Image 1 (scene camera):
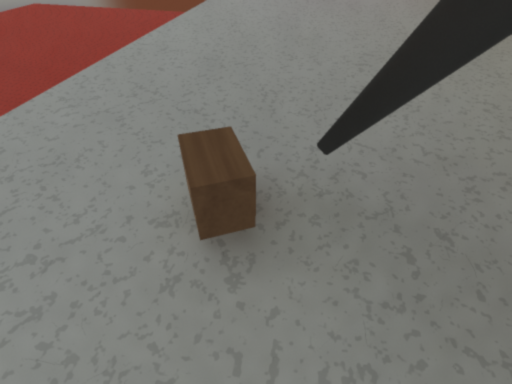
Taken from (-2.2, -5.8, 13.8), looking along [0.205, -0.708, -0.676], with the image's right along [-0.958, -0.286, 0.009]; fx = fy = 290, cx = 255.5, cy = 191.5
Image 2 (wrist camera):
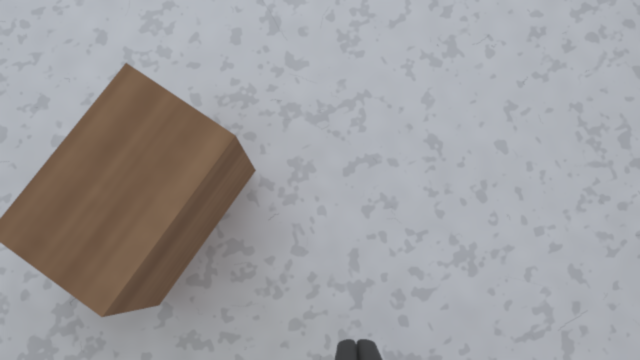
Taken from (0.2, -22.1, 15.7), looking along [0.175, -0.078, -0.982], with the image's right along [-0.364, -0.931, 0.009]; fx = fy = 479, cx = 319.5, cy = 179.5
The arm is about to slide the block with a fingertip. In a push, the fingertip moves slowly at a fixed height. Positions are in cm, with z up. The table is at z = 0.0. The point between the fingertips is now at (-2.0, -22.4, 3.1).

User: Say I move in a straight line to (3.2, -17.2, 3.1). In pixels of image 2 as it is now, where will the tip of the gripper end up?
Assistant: (97, 234)

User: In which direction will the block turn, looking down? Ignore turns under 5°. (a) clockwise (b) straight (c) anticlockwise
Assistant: a
